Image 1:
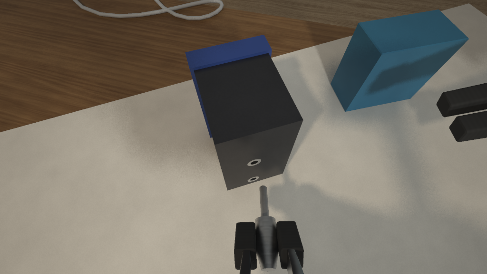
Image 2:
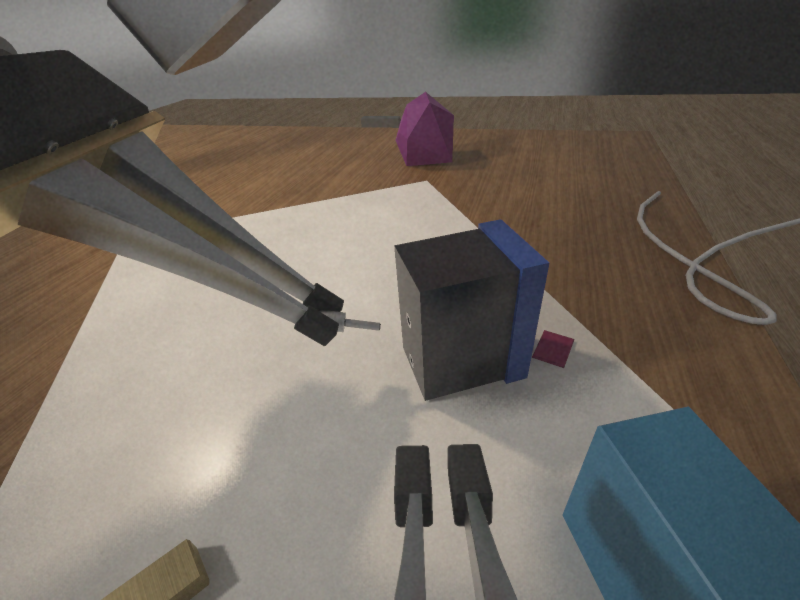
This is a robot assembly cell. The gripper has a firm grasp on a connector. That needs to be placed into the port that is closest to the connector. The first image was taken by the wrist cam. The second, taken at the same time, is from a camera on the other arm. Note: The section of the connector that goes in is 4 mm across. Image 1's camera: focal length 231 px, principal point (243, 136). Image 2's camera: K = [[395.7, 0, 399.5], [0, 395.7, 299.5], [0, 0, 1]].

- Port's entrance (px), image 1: (254, 162)
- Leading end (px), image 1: (263, 186)
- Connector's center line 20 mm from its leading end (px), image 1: (265, 224)
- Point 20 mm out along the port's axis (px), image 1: (266, 196)
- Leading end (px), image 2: (380, 326)
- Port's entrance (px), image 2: (408, 320)
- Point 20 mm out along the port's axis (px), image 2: (370, 329)
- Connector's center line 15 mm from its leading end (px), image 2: (350, 323)
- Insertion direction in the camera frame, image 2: [0.96, -0.21, 0.17]
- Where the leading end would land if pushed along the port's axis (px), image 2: (408, 320)
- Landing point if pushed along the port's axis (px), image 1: (254, 162)
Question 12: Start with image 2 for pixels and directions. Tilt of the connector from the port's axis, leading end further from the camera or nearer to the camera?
Nearer
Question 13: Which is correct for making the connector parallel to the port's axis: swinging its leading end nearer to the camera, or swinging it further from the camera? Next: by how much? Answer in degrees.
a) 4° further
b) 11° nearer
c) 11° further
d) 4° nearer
a
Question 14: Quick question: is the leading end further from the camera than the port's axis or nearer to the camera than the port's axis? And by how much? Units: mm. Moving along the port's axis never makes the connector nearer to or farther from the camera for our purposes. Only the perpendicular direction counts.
0 mm
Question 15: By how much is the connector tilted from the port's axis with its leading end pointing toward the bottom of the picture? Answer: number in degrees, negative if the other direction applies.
20
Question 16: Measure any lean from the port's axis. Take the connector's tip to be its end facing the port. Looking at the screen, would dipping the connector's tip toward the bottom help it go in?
No
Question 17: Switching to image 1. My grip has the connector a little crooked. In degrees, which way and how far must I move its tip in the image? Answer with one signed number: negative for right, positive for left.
14°
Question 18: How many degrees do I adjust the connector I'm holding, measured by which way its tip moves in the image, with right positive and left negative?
-14°
